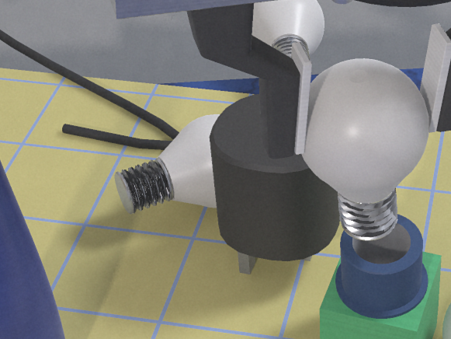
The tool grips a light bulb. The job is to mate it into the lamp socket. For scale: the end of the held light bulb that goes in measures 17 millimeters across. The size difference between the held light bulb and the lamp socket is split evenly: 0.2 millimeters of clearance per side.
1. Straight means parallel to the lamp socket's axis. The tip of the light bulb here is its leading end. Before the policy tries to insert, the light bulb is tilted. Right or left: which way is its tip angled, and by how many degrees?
Right, 2 degrees

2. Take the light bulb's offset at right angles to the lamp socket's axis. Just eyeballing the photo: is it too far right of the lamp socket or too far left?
It's too far left.

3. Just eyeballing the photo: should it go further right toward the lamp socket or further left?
It should go further right.

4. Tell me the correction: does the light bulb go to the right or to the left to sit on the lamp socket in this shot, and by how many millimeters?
To the right, 3.6 millimeters
